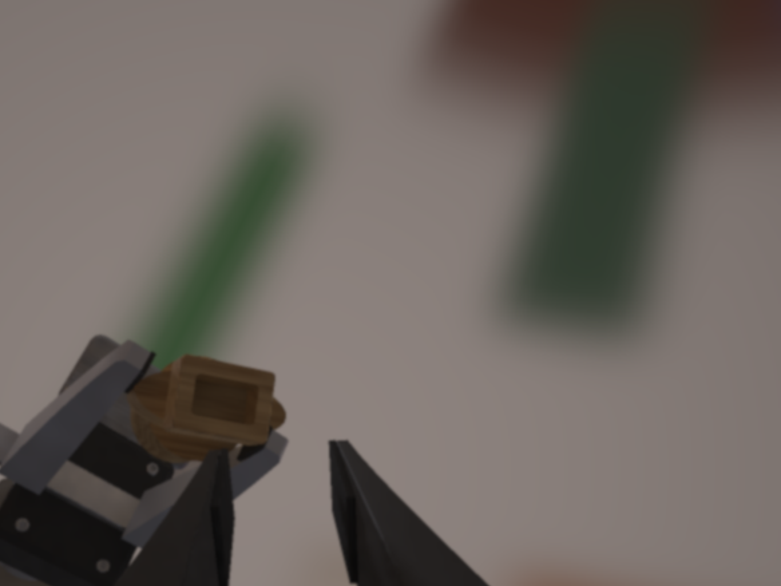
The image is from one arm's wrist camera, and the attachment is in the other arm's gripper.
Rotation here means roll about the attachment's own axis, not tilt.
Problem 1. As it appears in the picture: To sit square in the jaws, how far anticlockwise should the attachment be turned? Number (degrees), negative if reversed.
-21.2

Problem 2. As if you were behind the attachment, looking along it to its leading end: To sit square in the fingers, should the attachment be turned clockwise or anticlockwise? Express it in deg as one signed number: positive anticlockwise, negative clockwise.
21.2

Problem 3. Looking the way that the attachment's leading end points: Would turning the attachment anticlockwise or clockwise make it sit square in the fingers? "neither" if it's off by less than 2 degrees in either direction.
anticlockwise

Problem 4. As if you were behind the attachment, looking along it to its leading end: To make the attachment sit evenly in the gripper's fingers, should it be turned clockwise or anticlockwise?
anticlockwise
